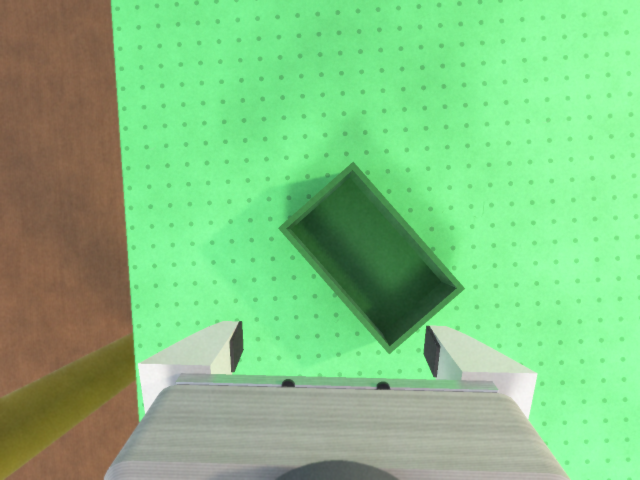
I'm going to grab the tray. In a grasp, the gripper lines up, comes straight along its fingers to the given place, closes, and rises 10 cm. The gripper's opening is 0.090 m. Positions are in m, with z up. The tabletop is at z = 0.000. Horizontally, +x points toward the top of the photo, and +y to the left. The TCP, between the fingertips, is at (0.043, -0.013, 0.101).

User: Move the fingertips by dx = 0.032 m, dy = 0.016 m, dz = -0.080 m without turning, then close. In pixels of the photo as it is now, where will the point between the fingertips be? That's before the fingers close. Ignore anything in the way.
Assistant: (308, 262)

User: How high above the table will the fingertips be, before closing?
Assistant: 0.022 m

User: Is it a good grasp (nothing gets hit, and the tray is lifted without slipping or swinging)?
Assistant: Yes
